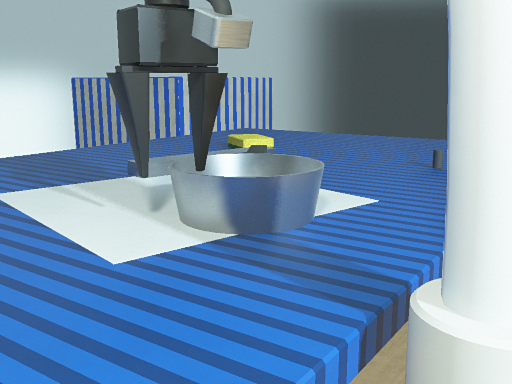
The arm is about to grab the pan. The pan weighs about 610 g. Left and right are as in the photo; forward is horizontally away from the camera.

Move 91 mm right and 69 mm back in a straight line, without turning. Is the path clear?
No.
